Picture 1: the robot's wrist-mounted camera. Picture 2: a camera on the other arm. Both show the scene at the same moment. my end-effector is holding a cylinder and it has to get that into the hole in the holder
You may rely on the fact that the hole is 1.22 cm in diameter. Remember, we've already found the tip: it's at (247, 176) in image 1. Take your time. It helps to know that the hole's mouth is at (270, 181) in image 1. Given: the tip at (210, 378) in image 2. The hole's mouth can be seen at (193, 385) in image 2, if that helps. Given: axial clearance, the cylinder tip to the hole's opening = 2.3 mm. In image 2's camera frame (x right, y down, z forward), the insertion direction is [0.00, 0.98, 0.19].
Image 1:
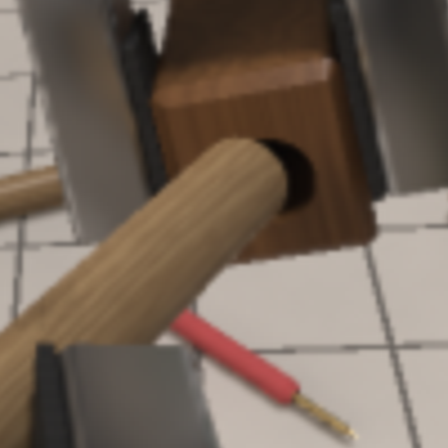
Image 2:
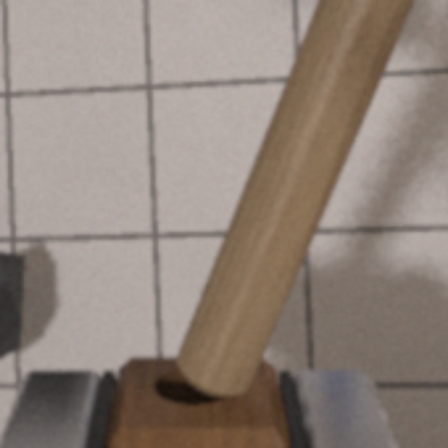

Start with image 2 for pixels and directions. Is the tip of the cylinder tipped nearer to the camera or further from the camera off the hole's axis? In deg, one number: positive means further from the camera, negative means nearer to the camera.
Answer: +5
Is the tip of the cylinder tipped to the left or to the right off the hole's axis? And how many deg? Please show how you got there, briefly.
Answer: Tip at (210, 378)
50 mm back along its center line: (336, 73)
If it were straight, that would be at (211, 47)
The difference has a component of 123.0 px to the right
At about 7.24 px/mm, that's 123.0 / 7.24 = 17.0 mm
Its back end leans asin(17.0 / 50) = 20° that way, so its tip points to the left
Final answer: 20° left
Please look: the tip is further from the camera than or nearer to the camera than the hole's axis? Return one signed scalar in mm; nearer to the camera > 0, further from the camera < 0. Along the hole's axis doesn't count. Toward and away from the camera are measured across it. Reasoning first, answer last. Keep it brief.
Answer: Image 2: tip at (210, 378), hole at (193, 385)
Image 1: tip at (247, 176), hole at (270, 181)
Let g be the gap along the axis, d the offset away from image 2's camera, and s the offset to the right in image 2
s ≈ 2.6 mm
In image 2 it looks 1.1 mm out along the axis: 0.89 g + 0.45 d = 1.1
In image 1 it looks -0.6 mm out along the axis: 0.39 g + 0.91 d + 0.17 s = -0.6
Solving: g = 2.3 mm, d = -2.1 mm
Final answer: +2.1
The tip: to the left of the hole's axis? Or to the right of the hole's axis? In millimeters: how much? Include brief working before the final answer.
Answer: Tip at (210, 378), hole at (193, 385)
Gap along the axis ≈ 2.3 mm
Pushed straight in, it lands at (210, 392)
Its miss has a component of 17.1 px to the right
Scale that way ≈ 6.56 px/mm
Offset = 17.1 / 6.56 = 2.6 mm
Final answer: 2.6 mm right
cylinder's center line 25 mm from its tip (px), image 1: (172, 248)
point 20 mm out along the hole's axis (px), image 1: (272, 245)
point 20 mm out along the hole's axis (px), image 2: (193, 261)
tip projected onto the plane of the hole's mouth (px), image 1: (247, 169)
